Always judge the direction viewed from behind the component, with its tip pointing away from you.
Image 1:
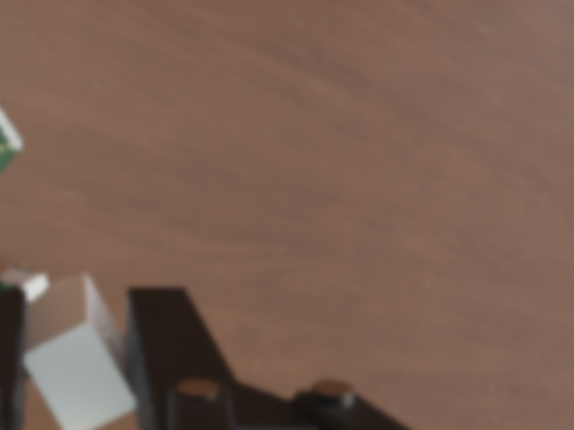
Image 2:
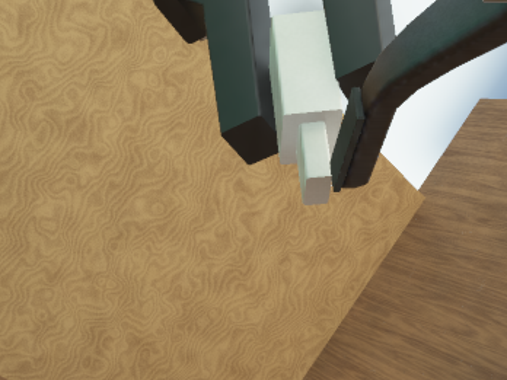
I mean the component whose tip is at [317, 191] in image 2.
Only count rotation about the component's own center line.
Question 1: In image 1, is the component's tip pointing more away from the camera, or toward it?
away

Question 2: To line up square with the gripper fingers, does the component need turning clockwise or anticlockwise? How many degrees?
clockwise, 28°

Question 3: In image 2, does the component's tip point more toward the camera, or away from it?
toward

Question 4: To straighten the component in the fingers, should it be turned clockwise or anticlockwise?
clockwise
